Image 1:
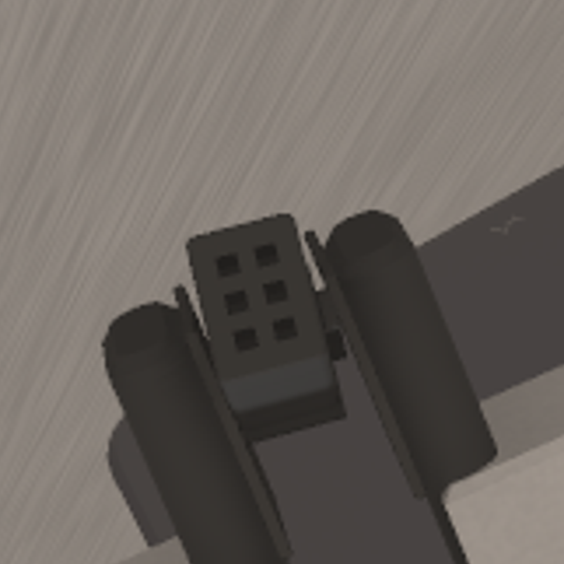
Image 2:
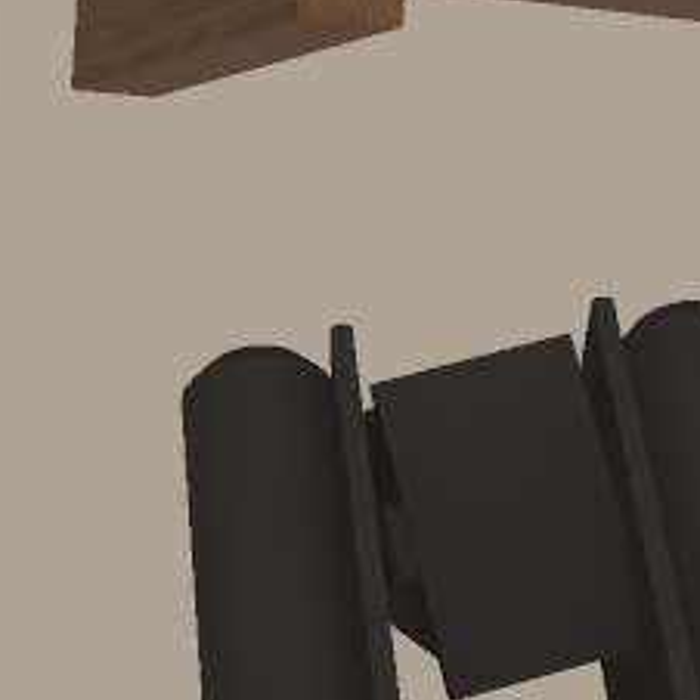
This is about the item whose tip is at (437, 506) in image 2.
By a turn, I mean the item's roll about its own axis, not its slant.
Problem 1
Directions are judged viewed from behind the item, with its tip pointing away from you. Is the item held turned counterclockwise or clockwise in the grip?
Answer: Counterclockwise
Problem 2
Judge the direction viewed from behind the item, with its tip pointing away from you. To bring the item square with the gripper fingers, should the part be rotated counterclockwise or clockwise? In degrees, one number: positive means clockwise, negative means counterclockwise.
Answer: 8
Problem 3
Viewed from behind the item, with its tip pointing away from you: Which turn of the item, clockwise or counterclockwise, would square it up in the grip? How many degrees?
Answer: 8 degrees clockwise
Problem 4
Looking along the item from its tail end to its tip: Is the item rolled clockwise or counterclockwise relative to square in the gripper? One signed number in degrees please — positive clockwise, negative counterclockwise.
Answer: -8
